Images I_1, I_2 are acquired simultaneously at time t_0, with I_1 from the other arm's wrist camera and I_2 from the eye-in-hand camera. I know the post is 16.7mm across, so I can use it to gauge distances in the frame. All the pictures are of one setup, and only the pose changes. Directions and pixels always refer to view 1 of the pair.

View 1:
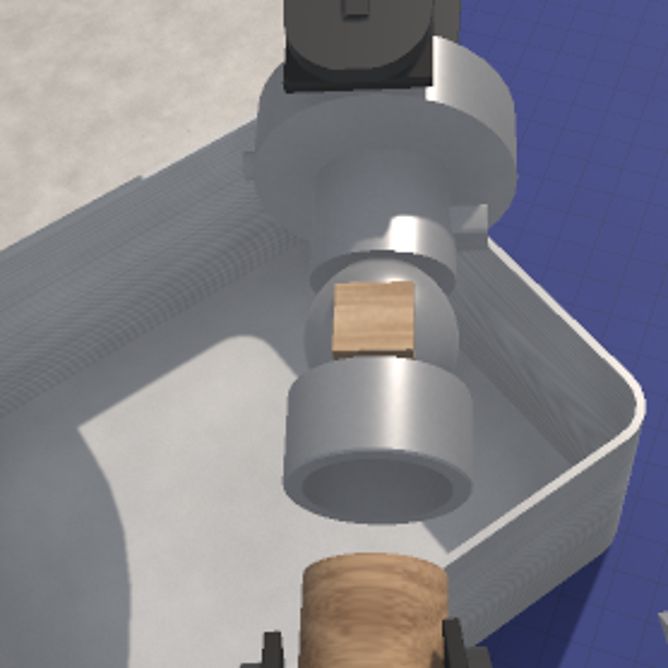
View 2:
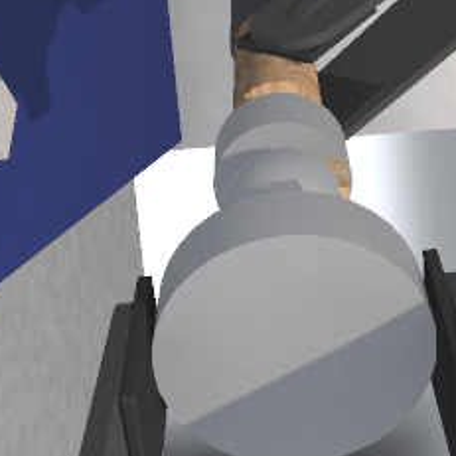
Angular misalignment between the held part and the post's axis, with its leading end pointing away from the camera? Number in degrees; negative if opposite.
0.0

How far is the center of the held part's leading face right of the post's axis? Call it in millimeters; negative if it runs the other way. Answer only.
0.0

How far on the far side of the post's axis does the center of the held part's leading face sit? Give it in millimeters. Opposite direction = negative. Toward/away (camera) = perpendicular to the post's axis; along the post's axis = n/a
0.0

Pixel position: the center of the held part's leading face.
(377, 490)

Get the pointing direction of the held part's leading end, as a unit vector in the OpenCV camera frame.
[-0.02, 0.90, -0.43]

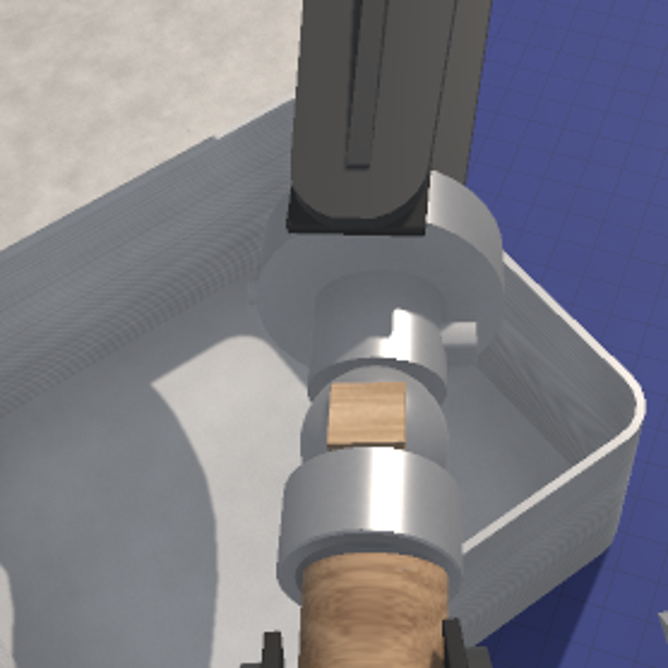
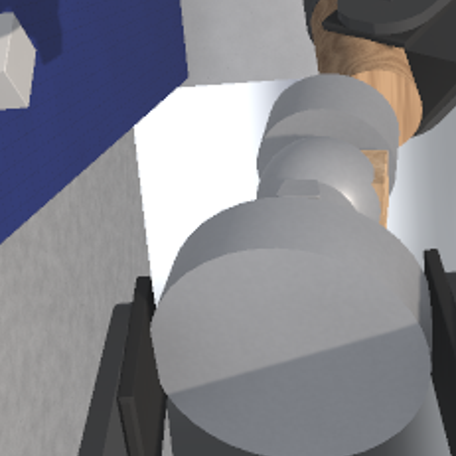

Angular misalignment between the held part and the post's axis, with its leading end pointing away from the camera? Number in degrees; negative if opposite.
-10.7

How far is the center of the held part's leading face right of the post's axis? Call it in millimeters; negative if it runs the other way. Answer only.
-0.7

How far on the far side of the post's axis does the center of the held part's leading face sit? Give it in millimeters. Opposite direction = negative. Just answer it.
7.4

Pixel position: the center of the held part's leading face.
(369, 581)

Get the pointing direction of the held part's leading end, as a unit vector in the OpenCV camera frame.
[-0.02, 0.81, -0.59]
